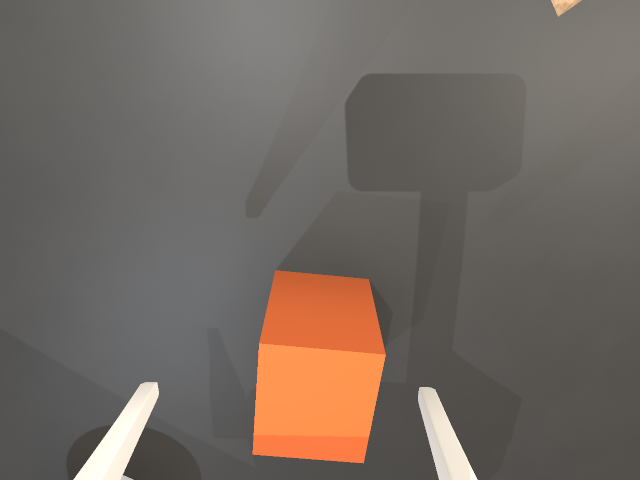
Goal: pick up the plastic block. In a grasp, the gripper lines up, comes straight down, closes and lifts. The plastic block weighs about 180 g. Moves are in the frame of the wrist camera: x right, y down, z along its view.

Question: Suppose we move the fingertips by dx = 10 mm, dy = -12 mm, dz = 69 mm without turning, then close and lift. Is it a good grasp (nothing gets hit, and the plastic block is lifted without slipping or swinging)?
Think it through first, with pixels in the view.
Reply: Open fingertips: (224, 323) and (407, 326)
Their height above the table: 4 mm
Way in: clear.
The fingers overlap it by 60 mm from their tips.
Width at the pads: 51 mm
Once gripped, the pads press on it about 5° from head-on.
Weight: about 180 g
Center of mass: (315, 358), 1 mm horizontally from the middle of where it's gripped
The pads can hold that.
Answer: Yes.

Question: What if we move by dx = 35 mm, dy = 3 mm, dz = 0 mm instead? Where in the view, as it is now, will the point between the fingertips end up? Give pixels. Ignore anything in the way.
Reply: (378, 398)

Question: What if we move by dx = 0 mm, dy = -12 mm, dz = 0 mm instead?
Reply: (288, 359)
